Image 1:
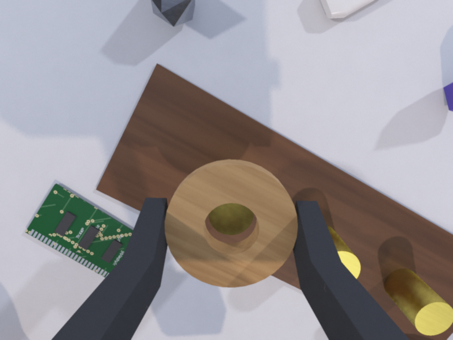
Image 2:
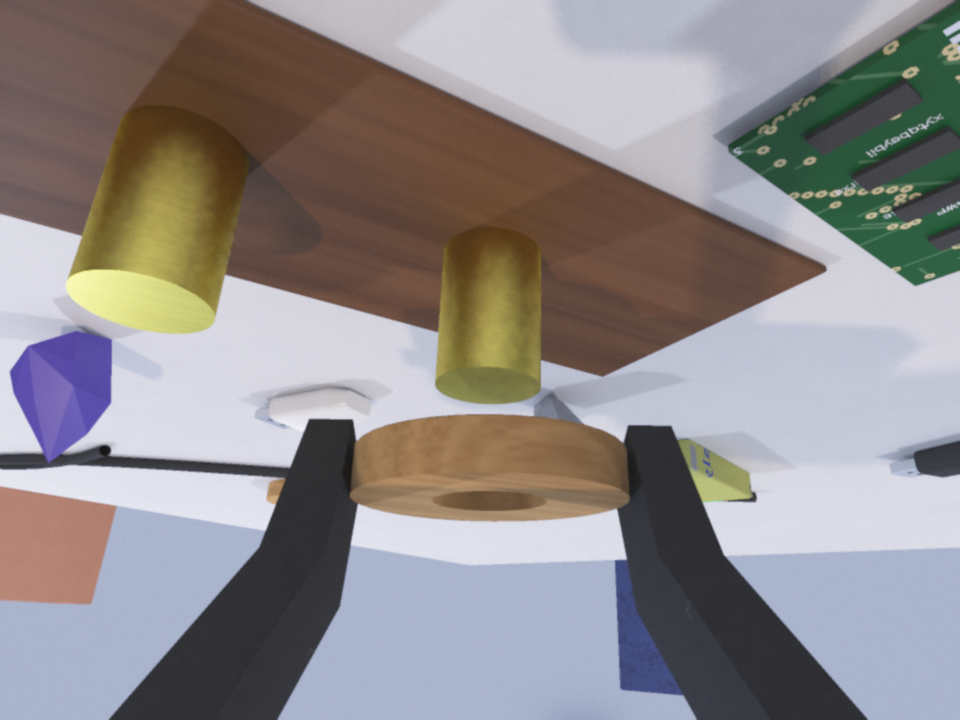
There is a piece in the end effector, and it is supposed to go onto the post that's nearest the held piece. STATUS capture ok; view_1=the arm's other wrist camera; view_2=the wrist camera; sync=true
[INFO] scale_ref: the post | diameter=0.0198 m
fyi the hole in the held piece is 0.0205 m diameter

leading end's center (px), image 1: [230, 219]
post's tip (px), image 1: [231, 214]
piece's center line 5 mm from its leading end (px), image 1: [231, 225]
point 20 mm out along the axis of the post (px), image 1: [233, 236]
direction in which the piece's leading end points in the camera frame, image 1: [-0.01, -0.24, 0.97]
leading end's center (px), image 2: [489, 453]
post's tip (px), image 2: [487, 386]
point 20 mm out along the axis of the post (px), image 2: [483, 494]
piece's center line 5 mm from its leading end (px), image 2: [489, 480]
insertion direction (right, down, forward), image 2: [0.04, -0.92, 0.39]
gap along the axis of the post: 12 mm
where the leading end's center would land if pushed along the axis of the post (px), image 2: [491, 392]
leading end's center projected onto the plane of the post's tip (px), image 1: [229, 208]

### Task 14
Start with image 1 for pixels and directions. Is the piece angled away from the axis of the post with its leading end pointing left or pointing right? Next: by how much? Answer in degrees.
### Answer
1° right

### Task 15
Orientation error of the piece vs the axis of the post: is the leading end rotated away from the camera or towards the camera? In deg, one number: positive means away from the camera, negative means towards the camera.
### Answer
1

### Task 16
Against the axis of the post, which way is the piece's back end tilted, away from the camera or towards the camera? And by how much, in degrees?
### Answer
1° towards

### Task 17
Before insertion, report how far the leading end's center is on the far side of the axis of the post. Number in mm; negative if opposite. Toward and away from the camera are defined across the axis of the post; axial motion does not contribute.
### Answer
-3

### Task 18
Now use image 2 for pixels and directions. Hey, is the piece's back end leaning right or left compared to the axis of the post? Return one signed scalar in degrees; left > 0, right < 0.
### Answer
-1
